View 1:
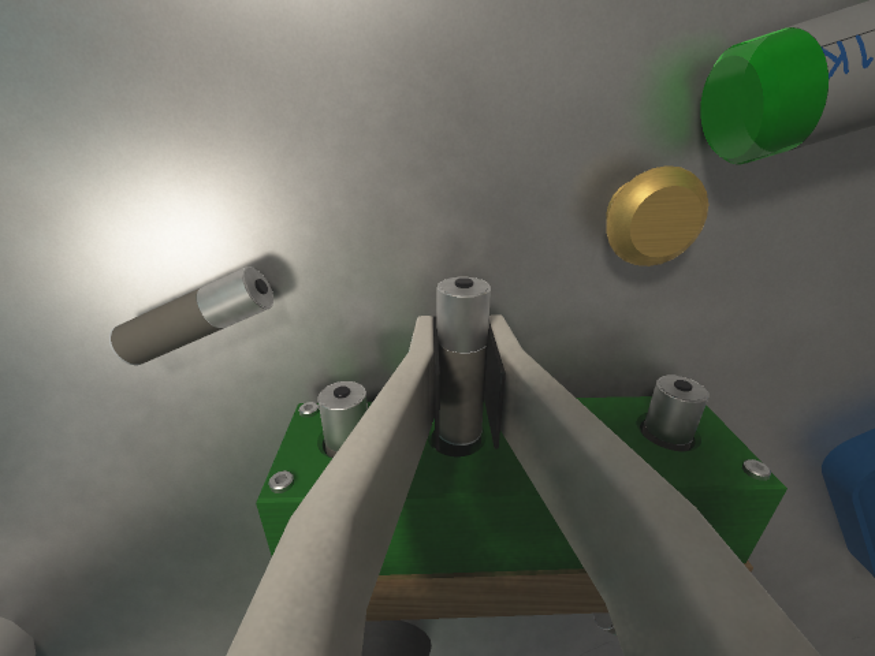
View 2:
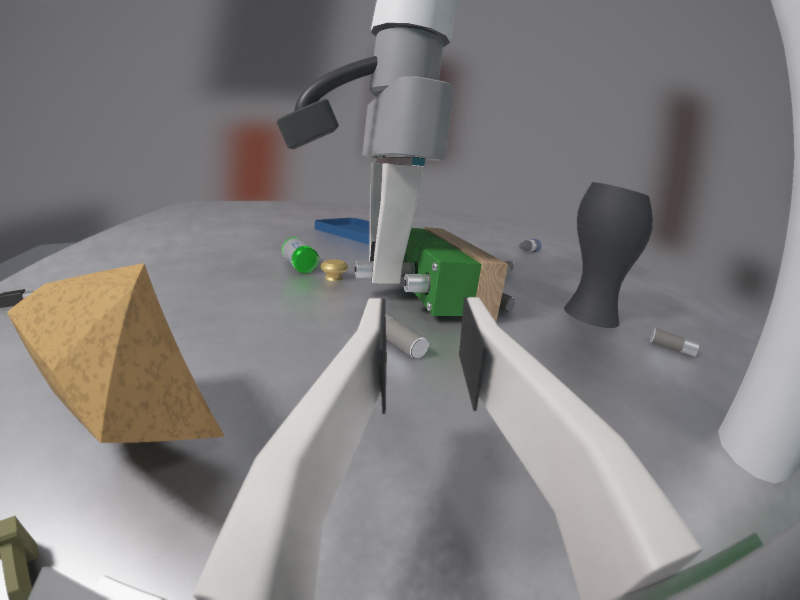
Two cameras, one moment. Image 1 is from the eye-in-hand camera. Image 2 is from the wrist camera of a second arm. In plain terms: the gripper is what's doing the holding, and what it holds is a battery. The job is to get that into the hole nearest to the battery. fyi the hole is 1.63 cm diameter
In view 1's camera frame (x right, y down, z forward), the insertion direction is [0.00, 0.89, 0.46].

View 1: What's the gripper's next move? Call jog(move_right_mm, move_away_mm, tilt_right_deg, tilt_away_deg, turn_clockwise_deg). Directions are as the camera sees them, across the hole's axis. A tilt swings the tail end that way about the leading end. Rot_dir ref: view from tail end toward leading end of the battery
jog(-0.9, -0.6, 0, 0, 0)
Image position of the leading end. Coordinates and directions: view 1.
[459, 430]
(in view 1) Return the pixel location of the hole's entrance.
[456, 435]
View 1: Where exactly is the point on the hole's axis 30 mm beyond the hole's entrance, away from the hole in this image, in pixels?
[458, 355]
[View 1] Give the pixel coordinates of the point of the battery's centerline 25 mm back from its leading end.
[461, 364]
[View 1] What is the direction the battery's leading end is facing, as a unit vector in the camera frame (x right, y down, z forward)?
[0.00, 0.89, 0.46]
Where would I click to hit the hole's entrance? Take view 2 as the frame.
[414, 270]
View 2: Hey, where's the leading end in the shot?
[412, 270]
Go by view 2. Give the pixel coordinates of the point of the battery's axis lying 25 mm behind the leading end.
[384, 270]
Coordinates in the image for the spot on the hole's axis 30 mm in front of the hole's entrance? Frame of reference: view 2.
[381, 269]
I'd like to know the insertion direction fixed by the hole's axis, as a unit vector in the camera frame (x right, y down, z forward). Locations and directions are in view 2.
[0.96, 0.00, 0.27]
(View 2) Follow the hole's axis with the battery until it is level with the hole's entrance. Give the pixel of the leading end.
[414, 271]
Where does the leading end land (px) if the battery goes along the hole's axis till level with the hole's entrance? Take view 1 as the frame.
[459, 434]
